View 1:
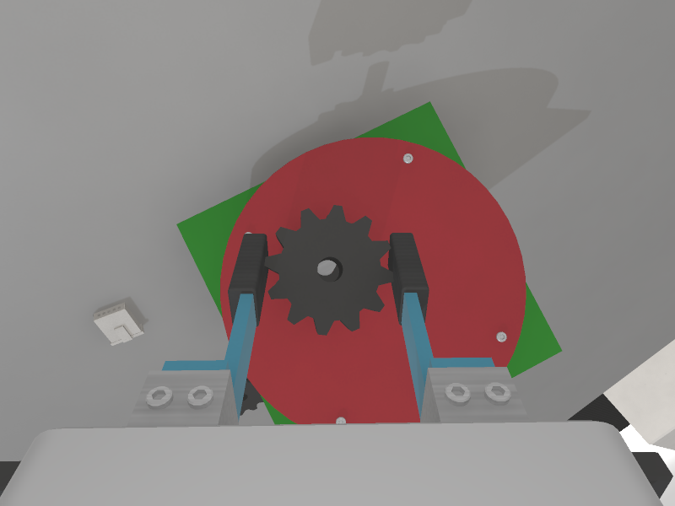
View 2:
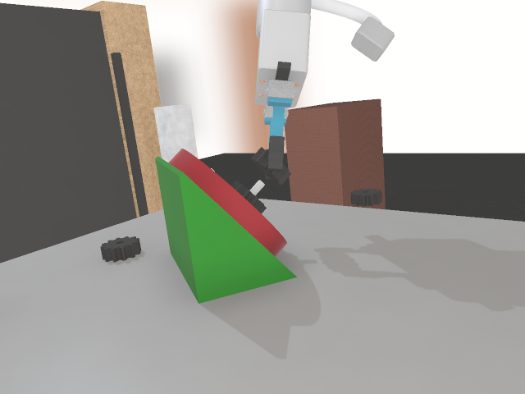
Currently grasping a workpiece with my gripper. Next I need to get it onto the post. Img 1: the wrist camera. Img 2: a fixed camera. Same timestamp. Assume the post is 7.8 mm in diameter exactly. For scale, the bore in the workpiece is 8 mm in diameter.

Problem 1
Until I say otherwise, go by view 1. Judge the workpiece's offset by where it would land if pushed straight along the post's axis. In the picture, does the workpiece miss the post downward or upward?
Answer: It misses downward in the picture.
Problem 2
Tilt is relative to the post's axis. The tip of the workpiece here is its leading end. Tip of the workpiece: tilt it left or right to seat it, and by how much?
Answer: Right by 2°
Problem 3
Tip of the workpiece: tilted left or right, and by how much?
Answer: Left by 2°
